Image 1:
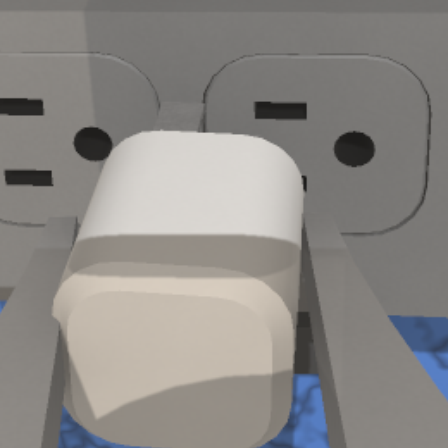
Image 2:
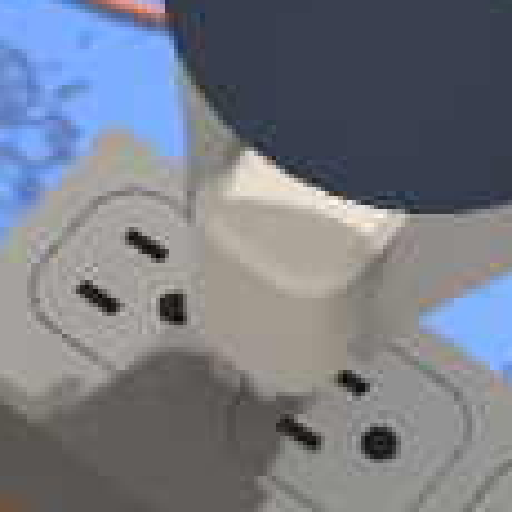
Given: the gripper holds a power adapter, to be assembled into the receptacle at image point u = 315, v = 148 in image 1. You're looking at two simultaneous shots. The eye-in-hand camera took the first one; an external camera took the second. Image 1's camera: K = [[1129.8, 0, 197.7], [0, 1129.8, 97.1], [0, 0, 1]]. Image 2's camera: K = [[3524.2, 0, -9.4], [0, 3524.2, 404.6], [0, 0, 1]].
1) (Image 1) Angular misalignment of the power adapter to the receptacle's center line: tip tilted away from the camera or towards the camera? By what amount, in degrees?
0°
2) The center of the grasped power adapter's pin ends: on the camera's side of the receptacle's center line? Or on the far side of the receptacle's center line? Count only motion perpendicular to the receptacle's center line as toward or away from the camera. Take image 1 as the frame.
far side
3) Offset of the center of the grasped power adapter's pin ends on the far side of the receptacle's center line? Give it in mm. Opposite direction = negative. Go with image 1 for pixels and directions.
1.4
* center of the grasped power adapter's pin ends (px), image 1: (217, 143)
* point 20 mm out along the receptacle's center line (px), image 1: (310, 222)
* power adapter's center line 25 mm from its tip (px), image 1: (198, 237)
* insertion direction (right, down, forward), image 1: [0.12, -0.46, 0.88]
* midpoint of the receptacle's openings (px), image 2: (349, 423)
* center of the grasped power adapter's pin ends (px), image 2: (276, 370)
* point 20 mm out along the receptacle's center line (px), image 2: (361, 361)
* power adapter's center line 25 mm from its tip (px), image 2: (288, 290)
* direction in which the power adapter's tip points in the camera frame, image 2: [0.00, 0.48, 0.88]
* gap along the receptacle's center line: 0.2 mm
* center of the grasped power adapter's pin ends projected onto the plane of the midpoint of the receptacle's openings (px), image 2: (276, 371)
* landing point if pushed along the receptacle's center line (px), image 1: (218, 143)
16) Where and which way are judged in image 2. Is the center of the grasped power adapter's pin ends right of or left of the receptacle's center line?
left
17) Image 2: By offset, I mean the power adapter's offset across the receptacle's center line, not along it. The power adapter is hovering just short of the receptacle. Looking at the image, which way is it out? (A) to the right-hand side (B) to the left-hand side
B
